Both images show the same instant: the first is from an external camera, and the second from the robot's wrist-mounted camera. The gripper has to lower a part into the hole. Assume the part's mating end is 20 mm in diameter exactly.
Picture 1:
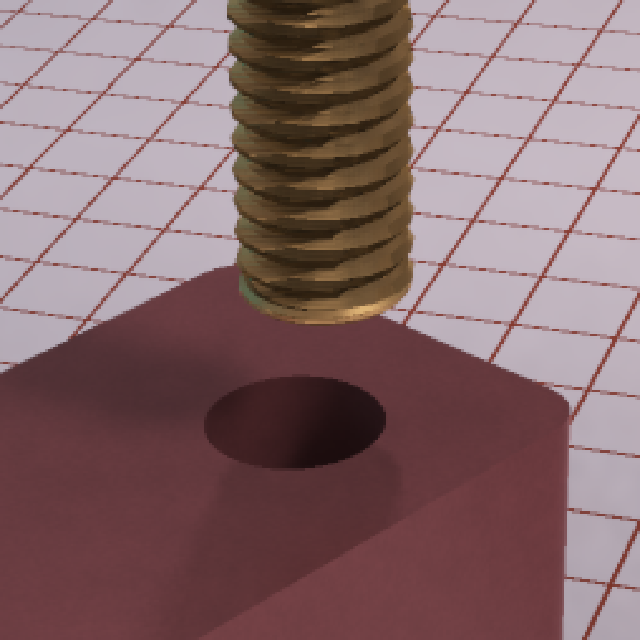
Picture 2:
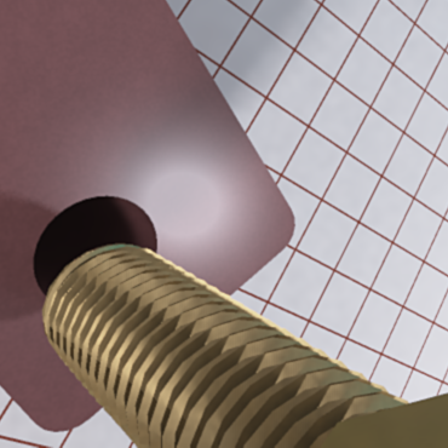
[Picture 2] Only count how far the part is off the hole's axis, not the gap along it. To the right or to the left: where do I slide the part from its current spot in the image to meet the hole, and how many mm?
To the right, 4 mm

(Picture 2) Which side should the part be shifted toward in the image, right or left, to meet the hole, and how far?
Right, 4 mm

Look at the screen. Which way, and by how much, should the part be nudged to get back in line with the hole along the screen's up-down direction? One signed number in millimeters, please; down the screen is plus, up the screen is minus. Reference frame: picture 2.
-3 mm

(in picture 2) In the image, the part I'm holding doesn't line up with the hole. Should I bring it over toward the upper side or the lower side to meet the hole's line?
upper
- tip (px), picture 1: (325, 287)
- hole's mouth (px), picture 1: (294, 421)
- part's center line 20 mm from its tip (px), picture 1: (321, 118)
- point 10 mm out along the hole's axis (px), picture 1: (291, 345)
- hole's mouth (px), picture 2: (98, 253)
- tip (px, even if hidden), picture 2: (108, 302)
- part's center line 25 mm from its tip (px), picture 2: (169, 351)
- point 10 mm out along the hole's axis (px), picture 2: (116, 265)
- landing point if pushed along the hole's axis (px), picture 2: (74, 274)
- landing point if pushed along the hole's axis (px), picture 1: (329, 434)
